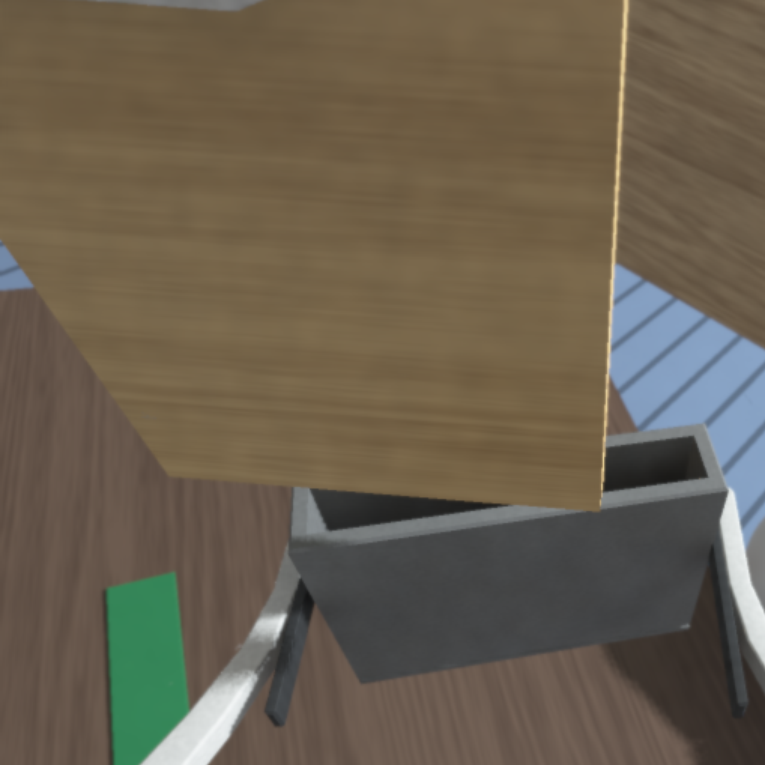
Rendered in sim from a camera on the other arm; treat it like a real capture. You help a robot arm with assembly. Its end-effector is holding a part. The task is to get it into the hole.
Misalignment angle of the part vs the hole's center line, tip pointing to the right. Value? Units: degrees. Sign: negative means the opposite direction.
1
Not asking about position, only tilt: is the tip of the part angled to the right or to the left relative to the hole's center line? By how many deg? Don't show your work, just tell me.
right, 1°
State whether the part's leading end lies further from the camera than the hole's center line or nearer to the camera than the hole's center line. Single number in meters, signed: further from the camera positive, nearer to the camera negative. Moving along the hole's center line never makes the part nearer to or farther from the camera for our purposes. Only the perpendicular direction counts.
-0.0031
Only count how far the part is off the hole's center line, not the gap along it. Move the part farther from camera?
Yes
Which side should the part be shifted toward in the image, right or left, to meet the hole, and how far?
Right, 14.1 mm
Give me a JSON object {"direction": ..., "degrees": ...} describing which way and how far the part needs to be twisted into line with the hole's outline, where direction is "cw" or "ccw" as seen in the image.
{"direction": "ccw", "degrees": 16}
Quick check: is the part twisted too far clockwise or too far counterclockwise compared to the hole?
clockwise
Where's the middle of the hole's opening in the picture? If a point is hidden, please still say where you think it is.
(511, 482)
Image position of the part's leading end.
(387, 477)
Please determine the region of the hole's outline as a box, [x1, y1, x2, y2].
[306, 435, 708, 534]
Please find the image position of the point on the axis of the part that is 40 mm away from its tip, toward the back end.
(281, 153)
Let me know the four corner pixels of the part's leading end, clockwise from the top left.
(186, 444), (603, 477), (600, 513), (169, 477)
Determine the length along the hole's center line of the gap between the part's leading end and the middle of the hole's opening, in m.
0.0100 m
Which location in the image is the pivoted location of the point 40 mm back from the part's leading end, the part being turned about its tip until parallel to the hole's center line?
(287, 153)
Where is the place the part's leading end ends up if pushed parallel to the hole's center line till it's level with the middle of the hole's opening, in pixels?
(402, 525)
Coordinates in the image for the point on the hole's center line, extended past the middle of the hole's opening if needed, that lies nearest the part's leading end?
(506, 433)
